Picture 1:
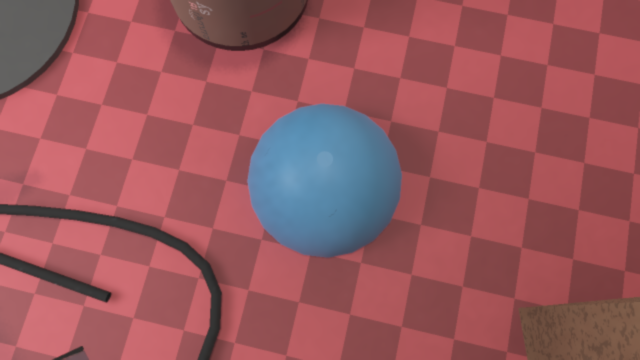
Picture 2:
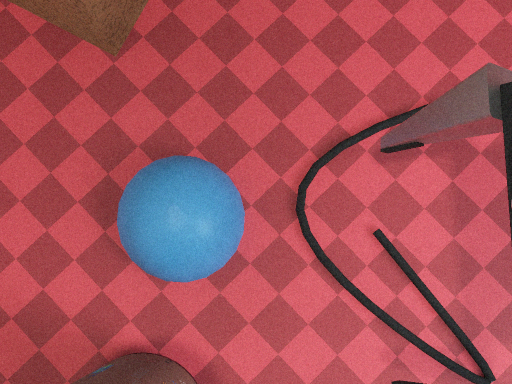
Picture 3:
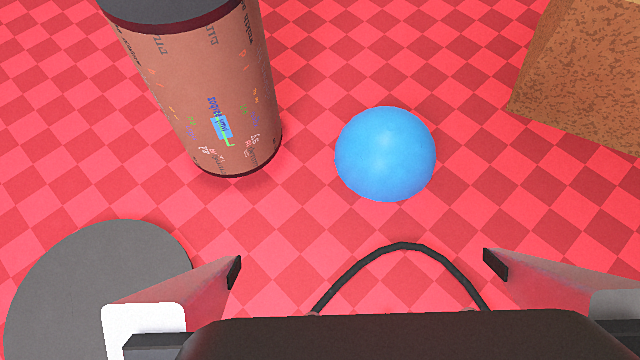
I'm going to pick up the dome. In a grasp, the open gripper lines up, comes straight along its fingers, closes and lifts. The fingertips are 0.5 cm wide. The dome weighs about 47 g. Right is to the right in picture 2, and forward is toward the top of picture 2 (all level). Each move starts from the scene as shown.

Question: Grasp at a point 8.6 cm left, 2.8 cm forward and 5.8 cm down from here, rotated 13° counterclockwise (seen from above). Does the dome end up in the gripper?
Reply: No

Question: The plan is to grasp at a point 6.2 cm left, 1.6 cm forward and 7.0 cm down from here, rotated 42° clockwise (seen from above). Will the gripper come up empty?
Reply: Yes.
